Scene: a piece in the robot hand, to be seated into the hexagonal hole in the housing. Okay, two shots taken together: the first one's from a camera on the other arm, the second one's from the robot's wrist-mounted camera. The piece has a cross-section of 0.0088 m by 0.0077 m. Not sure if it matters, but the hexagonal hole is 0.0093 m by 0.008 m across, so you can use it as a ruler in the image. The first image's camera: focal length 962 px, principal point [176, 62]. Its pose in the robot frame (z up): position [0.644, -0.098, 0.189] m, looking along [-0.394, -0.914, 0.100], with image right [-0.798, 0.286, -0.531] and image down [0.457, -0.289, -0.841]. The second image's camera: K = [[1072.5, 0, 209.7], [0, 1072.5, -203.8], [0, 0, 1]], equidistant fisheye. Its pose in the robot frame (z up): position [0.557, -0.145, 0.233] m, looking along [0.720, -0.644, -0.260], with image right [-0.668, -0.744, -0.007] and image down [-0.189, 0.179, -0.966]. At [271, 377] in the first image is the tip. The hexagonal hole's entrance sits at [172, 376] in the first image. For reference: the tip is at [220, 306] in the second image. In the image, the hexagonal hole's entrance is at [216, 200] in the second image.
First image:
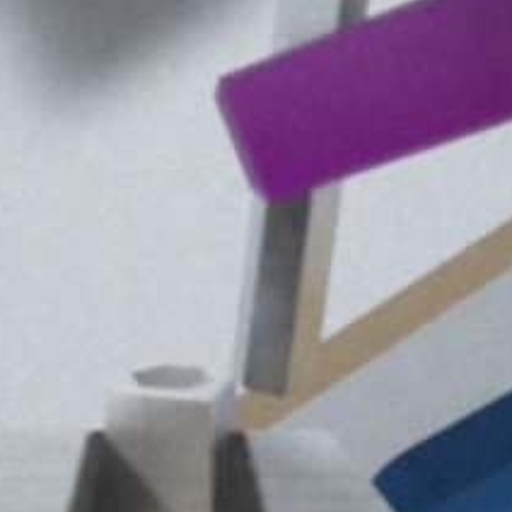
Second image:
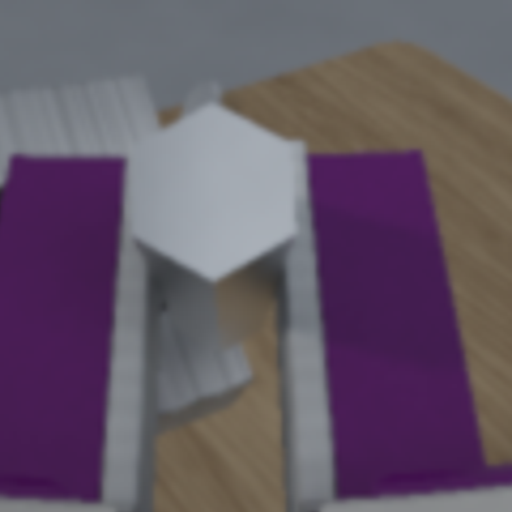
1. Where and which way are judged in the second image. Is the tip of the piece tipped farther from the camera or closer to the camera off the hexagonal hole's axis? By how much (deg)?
Farther, 11 degrees

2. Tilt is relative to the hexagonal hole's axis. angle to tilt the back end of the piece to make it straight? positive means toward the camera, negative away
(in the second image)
-11°

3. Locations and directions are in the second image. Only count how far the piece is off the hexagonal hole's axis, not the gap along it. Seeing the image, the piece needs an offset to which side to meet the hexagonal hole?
The left

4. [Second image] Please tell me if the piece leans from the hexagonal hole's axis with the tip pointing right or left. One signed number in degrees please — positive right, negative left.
4

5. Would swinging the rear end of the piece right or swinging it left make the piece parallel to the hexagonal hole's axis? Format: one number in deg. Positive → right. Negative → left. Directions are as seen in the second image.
4

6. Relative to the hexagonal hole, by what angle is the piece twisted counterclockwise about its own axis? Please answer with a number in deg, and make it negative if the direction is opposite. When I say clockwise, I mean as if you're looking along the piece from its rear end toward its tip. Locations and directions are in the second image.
-2

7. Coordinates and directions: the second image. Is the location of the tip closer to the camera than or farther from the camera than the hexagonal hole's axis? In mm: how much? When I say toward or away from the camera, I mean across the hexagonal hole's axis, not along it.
Closer, 10.2 mm

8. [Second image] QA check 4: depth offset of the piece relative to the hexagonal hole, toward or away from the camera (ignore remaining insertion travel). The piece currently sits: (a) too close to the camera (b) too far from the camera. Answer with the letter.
a
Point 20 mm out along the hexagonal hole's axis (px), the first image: [172, 188]
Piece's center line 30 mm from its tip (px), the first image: [310, 91]
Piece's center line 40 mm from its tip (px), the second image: [215, 223]
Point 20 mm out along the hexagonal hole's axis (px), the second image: [245, 109]
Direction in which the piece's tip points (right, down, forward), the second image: [0.02, 0.56, 0.83]
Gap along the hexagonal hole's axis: 0.9 mm
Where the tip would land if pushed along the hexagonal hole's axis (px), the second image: [219, 308]
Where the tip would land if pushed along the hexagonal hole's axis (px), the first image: [272, 386]
